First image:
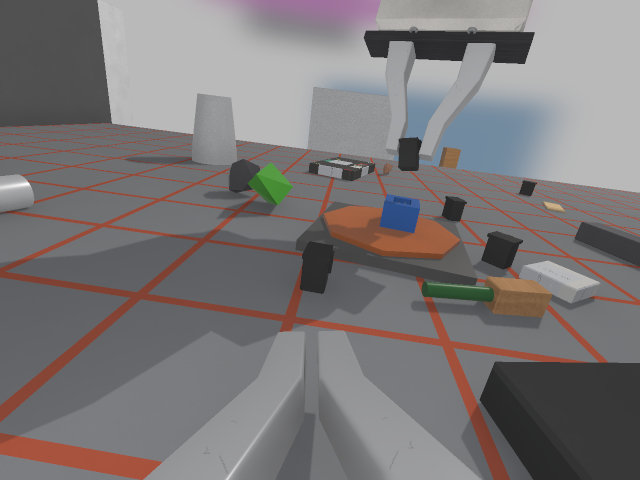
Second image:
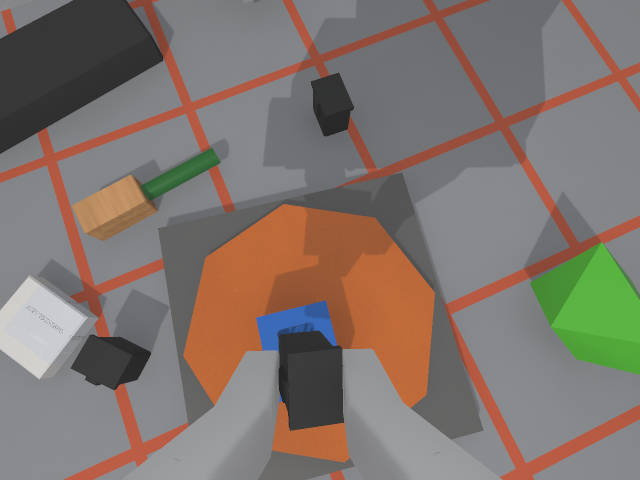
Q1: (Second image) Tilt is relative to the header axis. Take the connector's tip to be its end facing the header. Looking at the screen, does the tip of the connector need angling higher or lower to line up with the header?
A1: Lower
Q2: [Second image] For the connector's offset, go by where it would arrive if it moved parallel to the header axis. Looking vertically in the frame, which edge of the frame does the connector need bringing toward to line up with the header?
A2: The top edge
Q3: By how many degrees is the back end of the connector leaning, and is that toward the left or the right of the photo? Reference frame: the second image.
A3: 13°, toward the right.
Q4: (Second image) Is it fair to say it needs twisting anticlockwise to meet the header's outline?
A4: Yes
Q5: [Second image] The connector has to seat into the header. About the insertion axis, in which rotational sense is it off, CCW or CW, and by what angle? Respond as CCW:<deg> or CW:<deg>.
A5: CW:10
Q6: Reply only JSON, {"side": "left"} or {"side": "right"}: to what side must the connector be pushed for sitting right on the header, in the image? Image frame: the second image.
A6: {"side": "left"}
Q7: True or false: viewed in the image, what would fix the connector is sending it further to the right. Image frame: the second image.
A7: False
